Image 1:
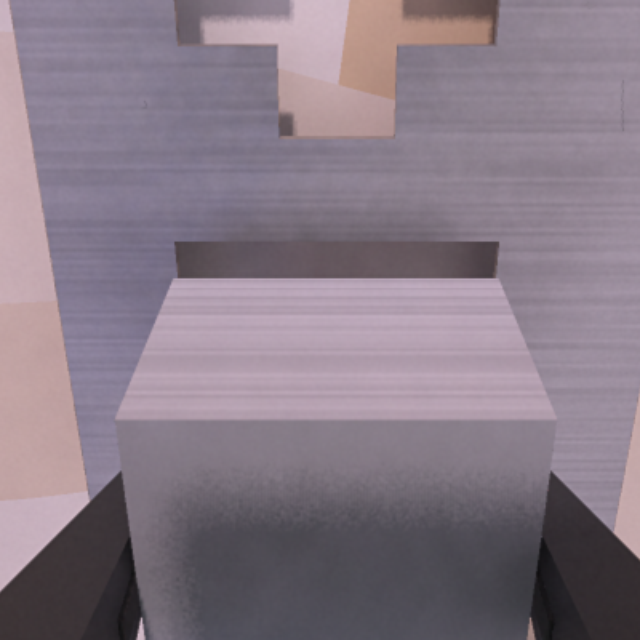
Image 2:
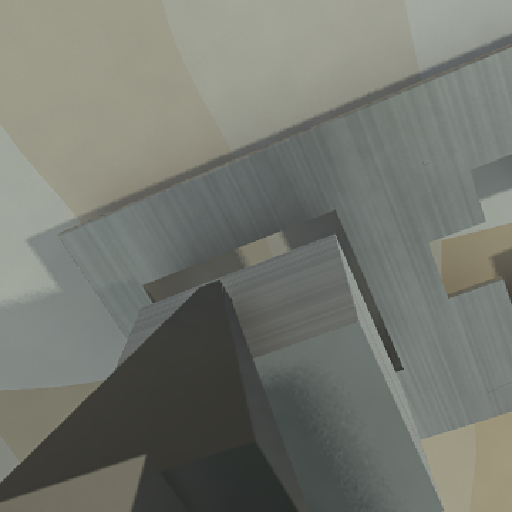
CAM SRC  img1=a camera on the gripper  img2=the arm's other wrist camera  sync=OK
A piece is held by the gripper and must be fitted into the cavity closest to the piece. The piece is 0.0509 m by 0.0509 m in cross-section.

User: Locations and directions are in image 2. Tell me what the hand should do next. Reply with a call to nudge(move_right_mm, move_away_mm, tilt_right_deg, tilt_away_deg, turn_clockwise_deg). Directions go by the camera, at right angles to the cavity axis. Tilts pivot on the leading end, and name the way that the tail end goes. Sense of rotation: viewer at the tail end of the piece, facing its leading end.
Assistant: nudge(0.3, 0.0, 0, 0, 0)
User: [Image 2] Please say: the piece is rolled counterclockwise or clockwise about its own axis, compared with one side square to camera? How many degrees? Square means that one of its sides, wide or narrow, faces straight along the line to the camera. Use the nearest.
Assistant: Counterclockwise, 22.4°
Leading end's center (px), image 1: (336, 409)
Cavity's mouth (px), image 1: (336, 375)
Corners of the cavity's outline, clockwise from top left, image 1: (174, 241), (499, 241), (476, 490), (196, 490)
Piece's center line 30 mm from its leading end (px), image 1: (336, 573)
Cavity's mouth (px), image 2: (277, 329)
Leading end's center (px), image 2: (277, 350)
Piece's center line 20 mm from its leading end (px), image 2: (278, 417)
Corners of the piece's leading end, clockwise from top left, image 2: (140, 307), (334, 233), (403, 390), (229, 446)
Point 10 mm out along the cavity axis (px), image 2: (278, 355)
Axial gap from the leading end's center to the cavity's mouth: 8.3 mm
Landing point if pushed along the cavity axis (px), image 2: (276, 329)
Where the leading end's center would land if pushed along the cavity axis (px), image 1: (335, 376)
